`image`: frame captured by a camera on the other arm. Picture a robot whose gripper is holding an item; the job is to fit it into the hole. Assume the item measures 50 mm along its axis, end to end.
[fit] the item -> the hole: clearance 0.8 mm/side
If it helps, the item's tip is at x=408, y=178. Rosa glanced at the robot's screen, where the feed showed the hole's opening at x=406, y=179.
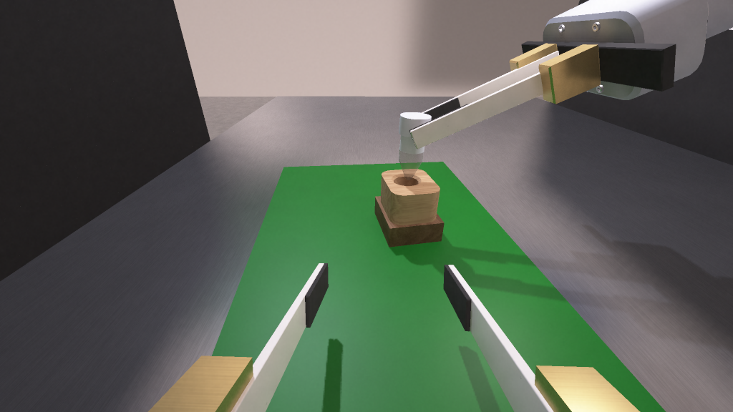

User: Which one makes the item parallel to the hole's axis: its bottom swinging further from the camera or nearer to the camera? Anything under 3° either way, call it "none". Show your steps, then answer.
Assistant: If it were straight, the item would be seen about 66° from end-on
It's seen about 66° from end-on
Its top leans 66 - 66 = 0°
Answer: none
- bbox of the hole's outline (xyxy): [393, 174, 418, 184]
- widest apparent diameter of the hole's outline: 25 px
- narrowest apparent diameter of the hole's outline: 10 px
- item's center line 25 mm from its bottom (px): x=411, y=149
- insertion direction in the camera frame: [0.00, 0.87, 0.49]
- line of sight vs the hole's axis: 66°
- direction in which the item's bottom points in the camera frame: [-0.04, 0.86, 0.50]
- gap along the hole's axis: 1.4 mm
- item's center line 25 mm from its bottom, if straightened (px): x=410, y=149
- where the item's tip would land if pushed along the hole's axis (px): x=408, y=180
